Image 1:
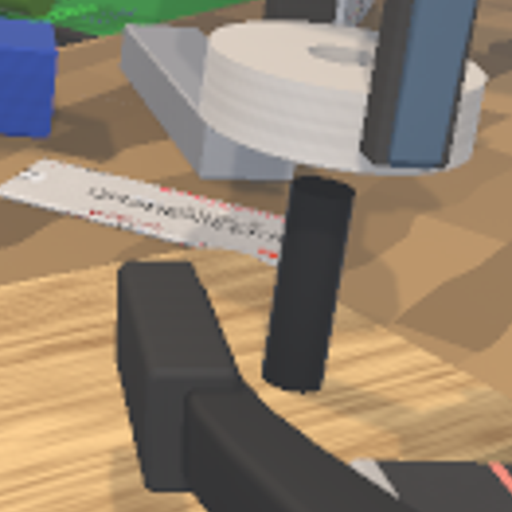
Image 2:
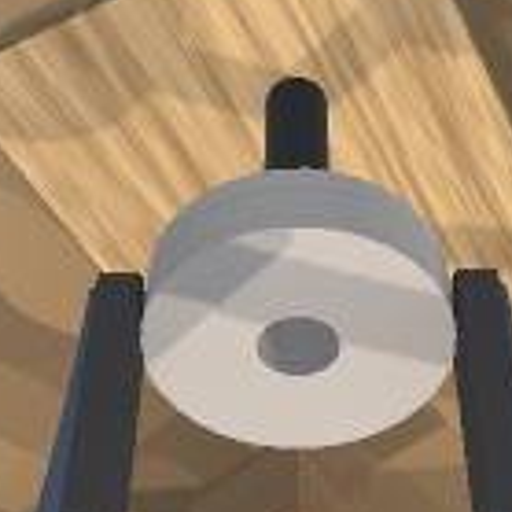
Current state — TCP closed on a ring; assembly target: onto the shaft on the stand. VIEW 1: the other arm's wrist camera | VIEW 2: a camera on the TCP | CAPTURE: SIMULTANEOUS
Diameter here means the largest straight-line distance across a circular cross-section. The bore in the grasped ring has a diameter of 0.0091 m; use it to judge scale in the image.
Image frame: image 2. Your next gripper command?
It's lined up and straight, so push it straight on.
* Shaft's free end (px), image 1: [322, 187]
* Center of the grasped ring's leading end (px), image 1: [332, 128]
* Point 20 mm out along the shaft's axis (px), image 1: [347, 36]
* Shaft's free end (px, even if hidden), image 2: [297, 238]
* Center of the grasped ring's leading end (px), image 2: [297, 284]
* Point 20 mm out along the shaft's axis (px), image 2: [298, 363]
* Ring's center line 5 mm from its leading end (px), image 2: [298, 316]
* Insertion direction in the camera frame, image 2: [0.00, -0.68, 0.73]
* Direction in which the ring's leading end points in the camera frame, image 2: [0.00, -0.68, 0.73]
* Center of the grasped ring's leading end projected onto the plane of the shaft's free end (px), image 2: [297, 238]
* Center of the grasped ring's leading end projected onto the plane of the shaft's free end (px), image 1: [322, 187]

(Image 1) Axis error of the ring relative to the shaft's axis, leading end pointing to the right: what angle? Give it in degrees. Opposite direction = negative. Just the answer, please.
0
